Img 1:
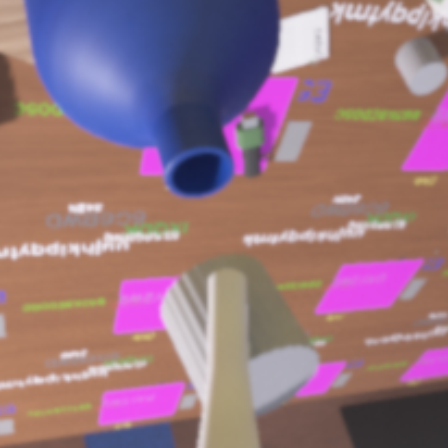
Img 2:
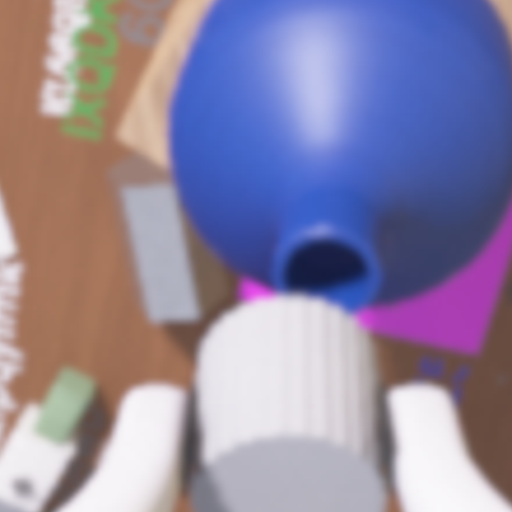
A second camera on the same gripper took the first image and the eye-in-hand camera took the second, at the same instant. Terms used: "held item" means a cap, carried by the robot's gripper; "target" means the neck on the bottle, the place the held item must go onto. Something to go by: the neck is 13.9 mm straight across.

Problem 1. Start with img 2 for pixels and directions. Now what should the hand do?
Swing the cap's tail end 6.5° left and 8.9° to the near side, pivoting on its leading end. Shift the cap 0.0029 m right and 0.0032 m to the far side. Then push it straight on.
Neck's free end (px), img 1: [200, 174]
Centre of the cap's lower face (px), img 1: [214, 294]
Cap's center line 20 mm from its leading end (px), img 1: [263, 385]
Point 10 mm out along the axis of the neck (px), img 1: [213, 214]
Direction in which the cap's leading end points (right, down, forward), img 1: [-0.42, -0.74, 0.52]
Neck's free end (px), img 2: [326, 277]
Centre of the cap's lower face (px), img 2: [288, 364]
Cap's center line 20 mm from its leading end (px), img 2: [288, 501]
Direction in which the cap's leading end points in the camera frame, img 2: [0.00, -0.67, 0.74]
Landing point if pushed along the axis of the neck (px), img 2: [307, 252]
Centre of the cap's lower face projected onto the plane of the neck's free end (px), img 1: [183, 186]
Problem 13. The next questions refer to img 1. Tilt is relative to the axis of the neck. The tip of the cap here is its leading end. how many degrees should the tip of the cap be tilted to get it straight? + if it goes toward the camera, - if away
+3.6°
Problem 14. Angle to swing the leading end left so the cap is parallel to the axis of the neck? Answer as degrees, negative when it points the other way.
-10.4
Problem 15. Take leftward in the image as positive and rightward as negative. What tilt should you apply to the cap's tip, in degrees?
-10.4°
